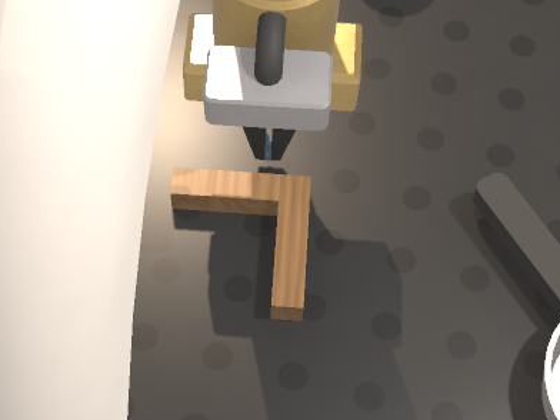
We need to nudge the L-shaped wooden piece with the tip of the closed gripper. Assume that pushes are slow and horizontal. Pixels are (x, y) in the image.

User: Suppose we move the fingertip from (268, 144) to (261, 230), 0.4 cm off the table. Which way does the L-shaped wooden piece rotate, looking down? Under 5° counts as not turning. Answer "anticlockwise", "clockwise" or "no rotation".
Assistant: no rotation
